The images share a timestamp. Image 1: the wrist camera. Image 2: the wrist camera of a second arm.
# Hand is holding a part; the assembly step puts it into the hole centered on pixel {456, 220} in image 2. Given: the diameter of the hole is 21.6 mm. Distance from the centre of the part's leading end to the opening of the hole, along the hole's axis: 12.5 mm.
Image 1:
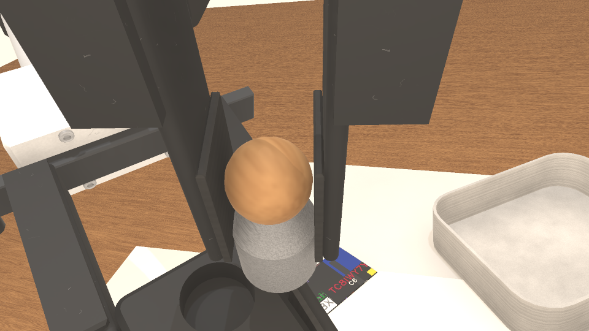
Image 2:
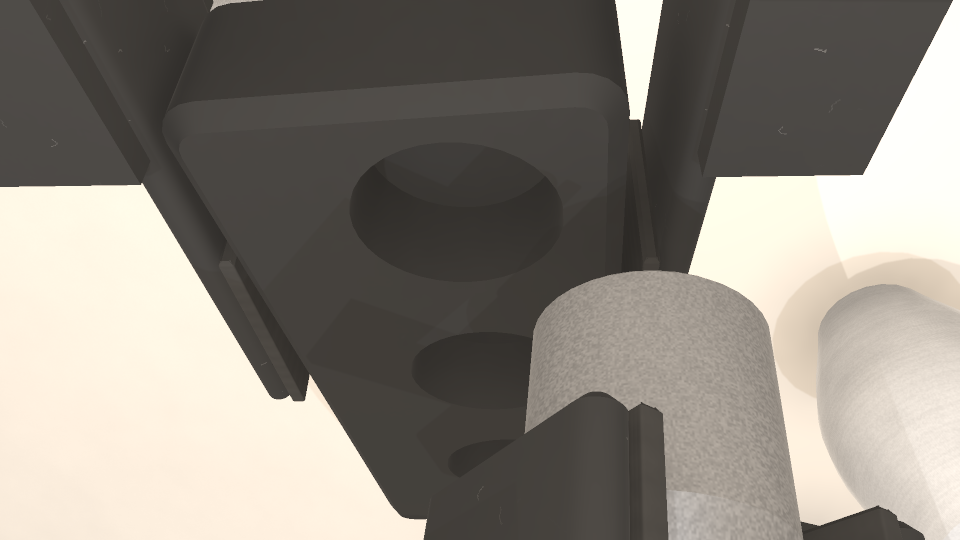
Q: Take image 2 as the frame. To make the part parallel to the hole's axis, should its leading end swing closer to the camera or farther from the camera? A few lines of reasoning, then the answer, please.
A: If it were straight, the part would be seen about 60° from end-on
It's seen about 55° from end-on
Its tail end leans 60 - 55 = 5° closer to the camera, so its leading end points farther from the camera
=> closer
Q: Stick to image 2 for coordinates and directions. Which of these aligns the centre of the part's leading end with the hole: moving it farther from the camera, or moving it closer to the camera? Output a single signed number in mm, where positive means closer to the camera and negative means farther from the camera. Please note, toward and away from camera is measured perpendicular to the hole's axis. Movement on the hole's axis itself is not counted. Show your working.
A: Image 2: leading end at [648, 341], hole at [456, 220]
Image 1: leading end at [279, 257], hole at [217, 296]
Let g be the gap along the axis, d the offset away from image 2's camera, and s the offset to the right in image 2
s ≈ 18.1 mm
In image 2 it looks 10.1 mm out along the axis: 0.77 g + 0.63 d - 0.1 s = 10.1
In image 1 it looks 7.1 mm out along the axis: 0.37 g - 0.87 d + 0.32 s = 7.1
Solving: g = 12.4 mm, d = 3.8 mm
=> 3.8
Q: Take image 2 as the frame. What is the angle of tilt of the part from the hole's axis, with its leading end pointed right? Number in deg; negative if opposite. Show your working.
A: Leading end at [648, 341]
10 mm back along its center line: [651, 438]
If it were straight, that would be at [660, 442]
The difference has a component of 9.7 px left
At about 11.99 px/mm, that's 9.7 / 11.99 = 0.8 mm
Its tail end leans asin(0.8 / 10) = 5° that way, so its leading end points right
=> 5
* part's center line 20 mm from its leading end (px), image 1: [274, 219]
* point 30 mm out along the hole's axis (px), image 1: [210, 248]
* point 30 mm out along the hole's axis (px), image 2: [438, 517]
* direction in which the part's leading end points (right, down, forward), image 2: [0.12, -0.76, 0.64]
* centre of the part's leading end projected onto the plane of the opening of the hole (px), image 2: [635, 237]
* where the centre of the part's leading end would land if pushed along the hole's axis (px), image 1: [277, 275]
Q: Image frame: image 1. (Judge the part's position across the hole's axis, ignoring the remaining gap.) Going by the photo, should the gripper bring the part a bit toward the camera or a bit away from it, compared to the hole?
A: A bit toward the camera, 5.7 mm.
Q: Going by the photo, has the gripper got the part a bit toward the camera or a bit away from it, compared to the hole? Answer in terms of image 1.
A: A bit away from the camera, 5.7 mm.
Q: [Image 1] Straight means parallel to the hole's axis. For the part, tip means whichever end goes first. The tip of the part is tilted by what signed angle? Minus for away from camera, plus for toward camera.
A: +2°
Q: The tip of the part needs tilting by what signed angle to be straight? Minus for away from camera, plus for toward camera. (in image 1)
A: -2°
